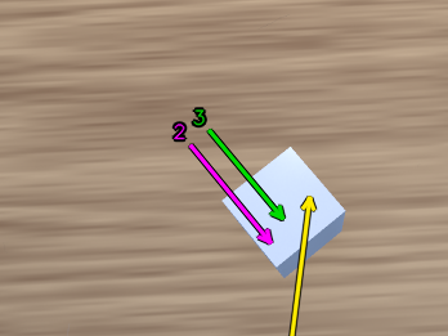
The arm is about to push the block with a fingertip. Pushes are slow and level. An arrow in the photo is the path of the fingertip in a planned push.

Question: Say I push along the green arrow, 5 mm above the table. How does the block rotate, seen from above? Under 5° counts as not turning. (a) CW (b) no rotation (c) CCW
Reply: b
